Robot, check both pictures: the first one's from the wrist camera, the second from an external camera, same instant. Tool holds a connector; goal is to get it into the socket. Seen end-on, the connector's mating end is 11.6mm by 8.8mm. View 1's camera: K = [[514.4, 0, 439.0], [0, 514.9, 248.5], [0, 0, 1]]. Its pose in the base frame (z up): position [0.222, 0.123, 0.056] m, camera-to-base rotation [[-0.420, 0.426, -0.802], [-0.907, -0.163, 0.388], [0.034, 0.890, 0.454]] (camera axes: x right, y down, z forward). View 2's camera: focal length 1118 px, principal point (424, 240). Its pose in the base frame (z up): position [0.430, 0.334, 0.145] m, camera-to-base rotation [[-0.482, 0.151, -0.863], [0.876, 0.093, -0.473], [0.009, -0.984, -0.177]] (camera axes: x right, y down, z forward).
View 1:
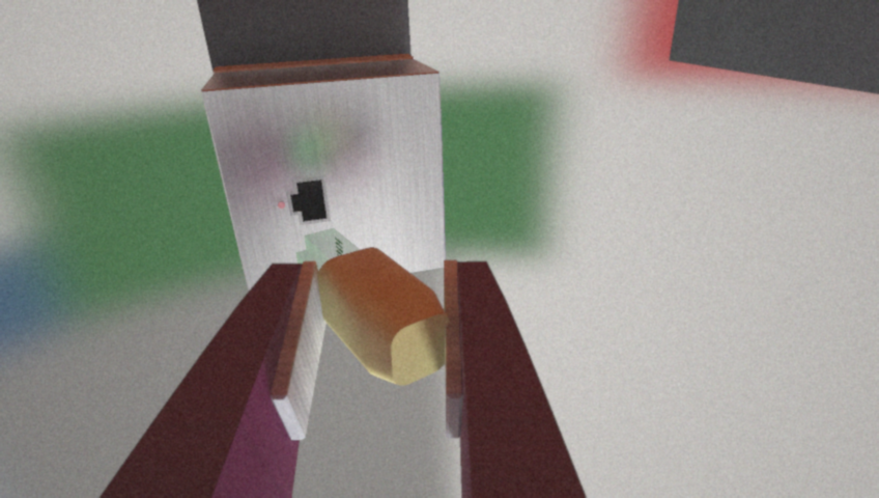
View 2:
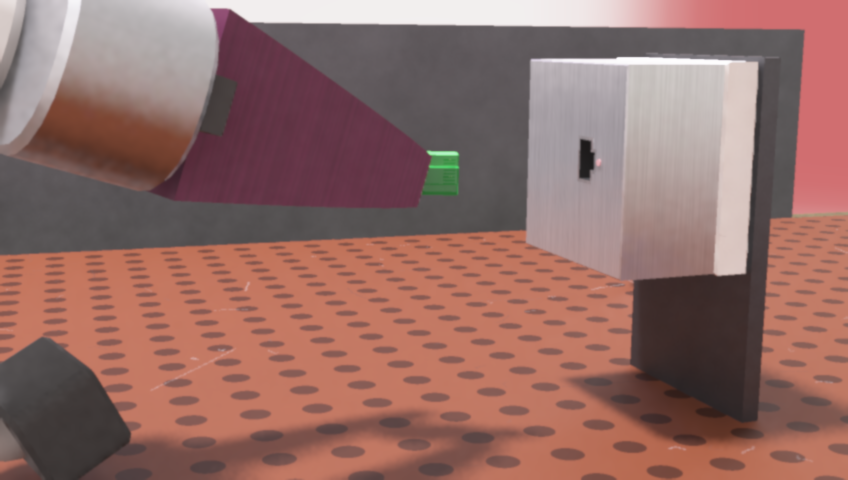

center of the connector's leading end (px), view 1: (321, 255)
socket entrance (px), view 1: (312, 200)
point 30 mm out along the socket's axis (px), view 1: (319, 245)
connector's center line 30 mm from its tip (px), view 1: (391, 321)
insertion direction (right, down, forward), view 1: [-0.27, -0.43, 0.86]
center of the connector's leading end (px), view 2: (457, 173)
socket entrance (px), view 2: (585, 159)
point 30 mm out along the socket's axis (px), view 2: (493, 162)
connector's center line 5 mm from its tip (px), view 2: (440, 173)
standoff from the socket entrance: 41.3 mm
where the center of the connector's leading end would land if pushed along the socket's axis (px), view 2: (584, 169)
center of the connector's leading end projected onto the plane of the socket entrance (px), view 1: (310, 191)

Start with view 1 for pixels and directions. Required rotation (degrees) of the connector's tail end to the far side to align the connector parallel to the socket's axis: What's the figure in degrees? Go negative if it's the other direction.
-1

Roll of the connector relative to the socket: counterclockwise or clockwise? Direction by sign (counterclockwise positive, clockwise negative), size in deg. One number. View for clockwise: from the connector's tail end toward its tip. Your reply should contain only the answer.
-2

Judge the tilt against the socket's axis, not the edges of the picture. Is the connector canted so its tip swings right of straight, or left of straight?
Left

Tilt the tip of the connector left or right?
Right

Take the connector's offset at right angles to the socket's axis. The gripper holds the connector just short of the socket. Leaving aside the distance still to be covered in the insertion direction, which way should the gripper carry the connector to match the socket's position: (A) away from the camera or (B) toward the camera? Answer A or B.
A

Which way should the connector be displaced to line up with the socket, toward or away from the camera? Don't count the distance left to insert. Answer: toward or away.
away

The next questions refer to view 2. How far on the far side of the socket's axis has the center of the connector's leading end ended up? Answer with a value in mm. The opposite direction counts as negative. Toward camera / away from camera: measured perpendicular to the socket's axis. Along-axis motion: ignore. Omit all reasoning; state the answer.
0.4

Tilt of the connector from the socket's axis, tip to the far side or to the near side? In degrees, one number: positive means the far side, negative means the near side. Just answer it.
-19

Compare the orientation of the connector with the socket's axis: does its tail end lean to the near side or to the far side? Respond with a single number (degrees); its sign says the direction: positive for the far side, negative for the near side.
19
